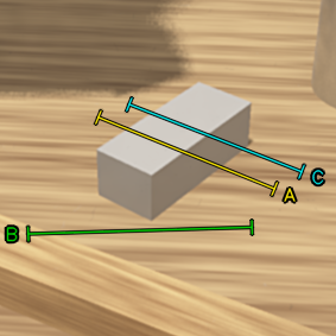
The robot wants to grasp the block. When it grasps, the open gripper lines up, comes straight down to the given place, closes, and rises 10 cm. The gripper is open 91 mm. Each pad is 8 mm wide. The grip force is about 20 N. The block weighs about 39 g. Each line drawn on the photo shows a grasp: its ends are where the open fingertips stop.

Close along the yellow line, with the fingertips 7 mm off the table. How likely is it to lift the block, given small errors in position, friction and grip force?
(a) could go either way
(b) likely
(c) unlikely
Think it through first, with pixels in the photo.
Open fingertips: (98, 117) and (274, 188)
Way in: clear.
The fingers overlap it by 15 mm from their tips.
Width at the pads: 27 mm
Once gripped, the pads press on it head-on.
Weight: about 39 g
Center of mass: (176, 147), 4 mm horizontally from the middle of where it's gripped
The pads can hold that.
Answer: b
